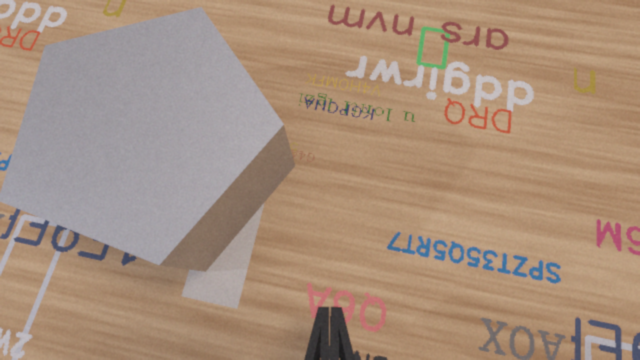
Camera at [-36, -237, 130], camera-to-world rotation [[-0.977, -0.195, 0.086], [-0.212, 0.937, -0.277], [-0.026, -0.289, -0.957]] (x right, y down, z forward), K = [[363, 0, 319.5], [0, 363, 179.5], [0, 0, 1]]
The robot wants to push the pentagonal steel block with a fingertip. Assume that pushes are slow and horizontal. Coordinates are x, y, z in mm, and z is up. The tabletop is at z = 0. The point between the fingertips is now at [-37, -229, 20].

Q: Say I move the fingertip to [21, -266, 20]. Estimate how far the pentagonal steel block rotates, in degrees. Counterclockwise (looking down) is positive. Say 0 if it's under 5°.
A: 0
